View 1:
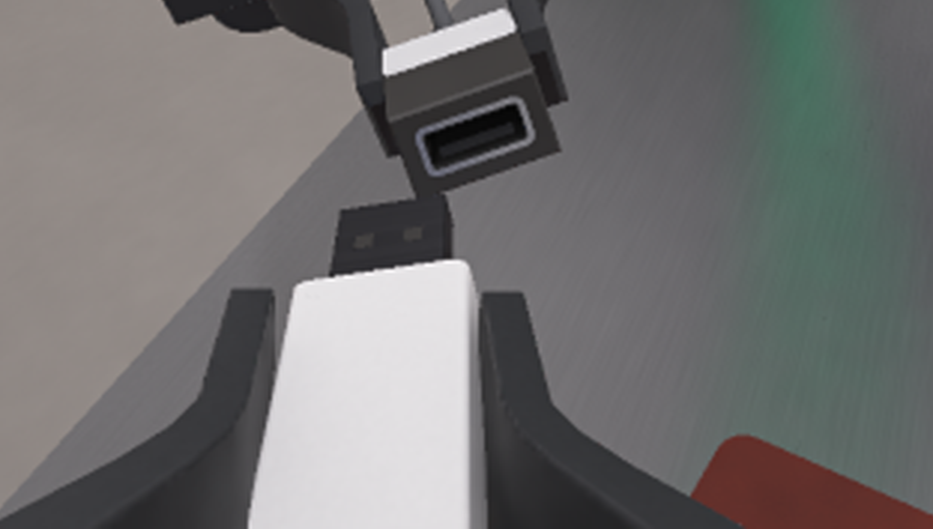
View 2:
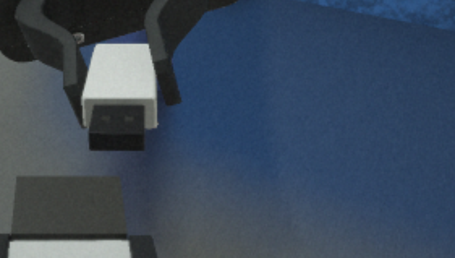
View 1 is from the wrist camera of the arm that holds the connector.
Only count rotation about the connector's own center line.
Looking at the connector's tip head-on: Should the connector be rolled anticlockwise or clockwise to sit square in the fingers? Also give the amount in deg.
Anticlockwise, 14°
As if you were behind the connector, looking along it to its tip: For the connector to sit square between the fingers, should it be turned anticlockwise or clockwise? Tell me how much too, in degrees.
Clockwise, 14°
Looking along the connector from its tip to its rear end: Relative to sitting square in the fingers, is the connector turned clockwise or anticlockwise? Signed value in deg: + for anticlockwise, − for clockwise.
-14
